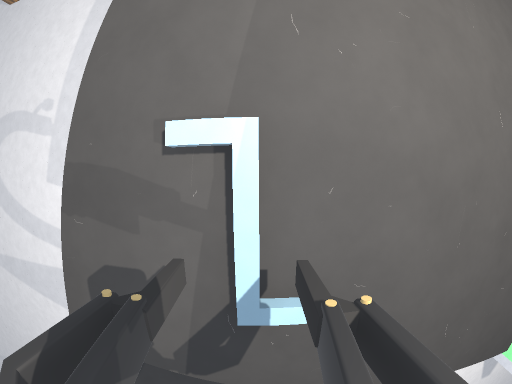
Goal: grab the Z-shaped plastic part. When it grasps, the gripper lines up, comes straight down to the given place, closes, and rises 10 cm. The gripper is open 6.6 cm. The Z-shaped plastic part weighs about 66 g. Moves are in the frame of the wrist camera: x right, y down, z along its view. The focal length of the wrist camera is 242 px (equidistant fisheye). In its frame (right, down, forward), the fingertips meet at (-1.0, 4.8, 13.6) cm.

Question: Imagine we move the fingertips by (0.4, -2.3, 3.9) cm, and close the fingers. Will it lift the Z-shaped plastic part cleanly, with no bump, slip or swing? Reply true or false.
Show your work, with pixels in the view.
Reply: Open fingertips: (203, 226) and (293, 226)
Their height above the table: 1.1 cm
Way in: clear.
The fingers overlap it by 0.5 cm from their tips.
Width at the pads: 1.7 cm
Once gripped, the pads press on it head-on.
Weight: about 66 g
Center of mass: (246, 230), 0.4 cm horizontally from the middle of where it's gripped
The pads can hold that.
Answer: true

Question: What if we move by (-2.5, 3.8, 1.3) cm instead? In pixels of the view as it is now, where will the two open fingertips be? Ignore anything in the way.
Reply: (161, 312) and (253, 318)

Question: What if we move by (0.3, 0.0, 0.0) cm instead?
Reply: (189, 272) and (300, 273)

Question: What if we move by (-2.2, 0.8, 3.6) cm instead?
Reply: (171, 264) and (257, 267)

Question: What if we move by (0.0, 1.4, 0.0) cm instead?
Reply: (186, 292) and (294, 294)

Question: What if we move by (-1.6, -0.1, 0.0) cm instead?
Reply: (160, 267) and (268, 271)

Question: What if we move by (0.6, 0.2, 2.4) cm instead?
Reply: (203, 263) and (298, 264)

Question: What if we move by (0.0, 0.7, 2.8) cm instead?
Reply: (196, 269) and (289, 270)
